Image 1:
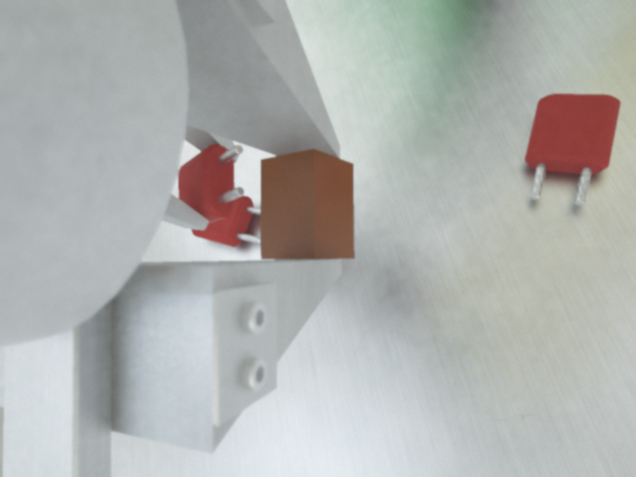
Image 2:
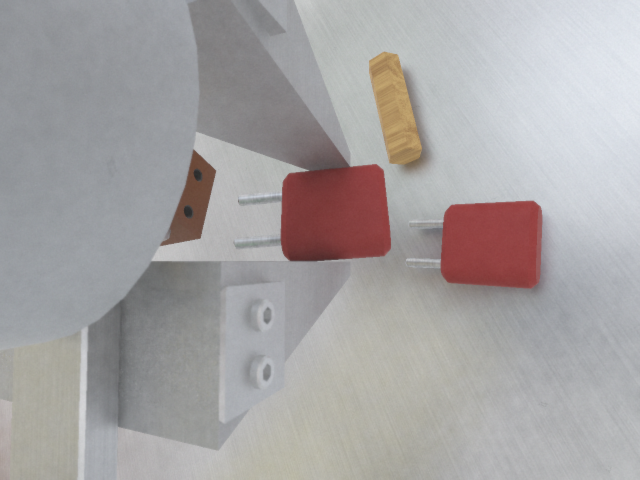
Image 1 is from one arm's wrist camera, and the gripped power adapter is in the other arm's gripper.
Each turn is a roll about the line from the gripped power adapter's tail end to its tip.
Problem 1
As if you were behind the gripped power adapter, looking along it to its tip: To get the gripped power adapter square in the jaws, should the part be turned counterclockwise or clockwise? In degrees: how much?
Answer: Counterclockwise, 24.7 degrees
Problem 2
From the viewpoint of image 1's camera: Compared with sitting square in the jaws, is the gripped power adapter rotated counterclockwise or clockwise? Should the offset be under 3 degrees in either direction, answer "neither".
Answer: Counterclockwise
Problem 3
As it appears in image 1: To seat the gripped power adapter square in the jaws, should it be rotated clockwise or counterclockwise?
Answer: Clockwise
